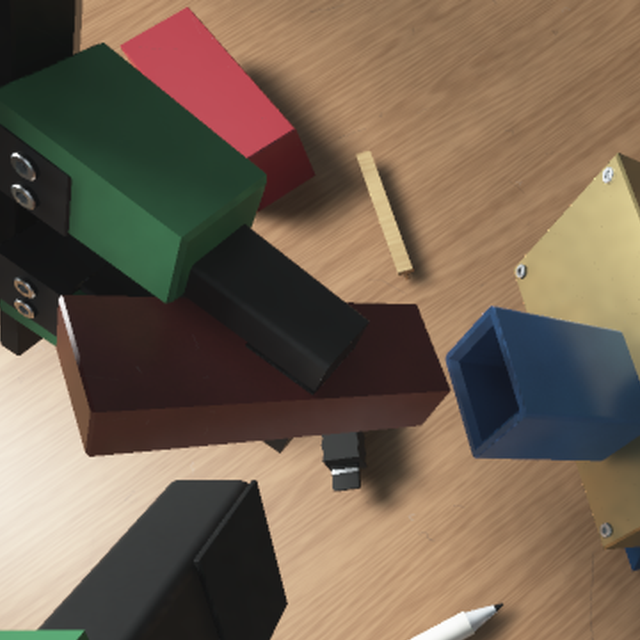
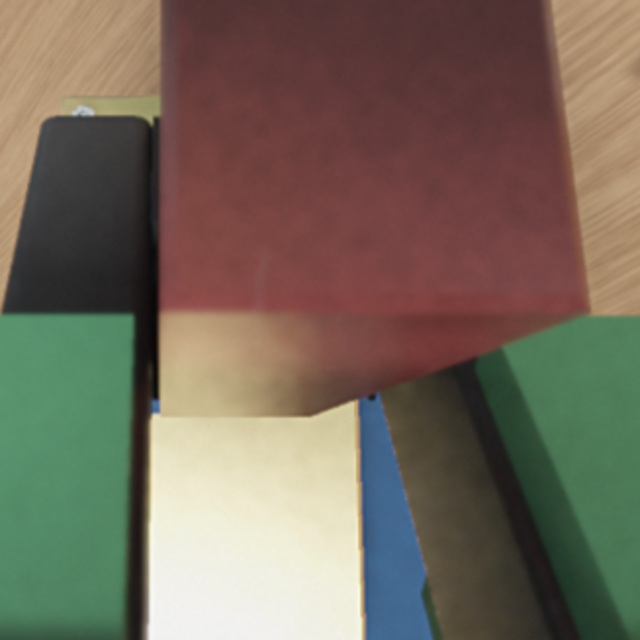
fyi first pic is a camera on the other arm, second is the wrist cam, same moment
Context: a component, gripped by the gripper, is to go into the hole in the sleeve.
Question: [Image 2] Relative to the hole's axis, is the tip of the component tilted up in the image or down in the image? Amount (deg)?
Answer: 6° down
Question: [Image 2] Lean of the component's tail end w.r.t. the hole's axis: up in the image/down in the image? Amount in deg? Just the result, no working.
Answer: 6° up
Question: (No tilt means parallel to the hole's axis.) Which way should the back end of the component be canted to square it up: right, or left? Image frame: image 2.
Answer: It should be canted left.
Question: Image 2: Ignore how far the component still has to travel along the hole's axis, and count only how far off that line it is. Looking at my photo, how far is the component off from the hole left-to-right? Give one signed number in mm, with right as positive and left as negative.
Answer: +1 mm
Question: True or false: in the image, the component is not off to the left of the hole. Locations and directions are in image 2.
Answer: True
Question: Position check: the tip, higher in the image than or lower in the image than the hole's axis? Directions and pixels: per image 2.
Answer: lower
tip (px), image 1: [421, 366]
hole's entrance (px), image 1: [482, 383]
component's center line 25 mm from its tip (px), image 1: [338, 369]
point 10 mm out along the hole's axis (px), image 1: [454, 380]
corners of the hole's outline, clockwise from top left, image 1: [488, 323], [514, 408], [476, 441], [453, 360]
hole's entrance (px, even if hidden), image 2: [228, 291]
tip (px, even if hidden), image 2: [233, 311]
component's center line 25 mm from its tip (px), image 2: [250, 273]
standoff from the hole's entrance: 20 mm
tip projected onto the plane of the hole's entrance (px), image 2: [233, 318]
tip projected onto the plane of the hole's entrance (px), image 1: [477, 373]
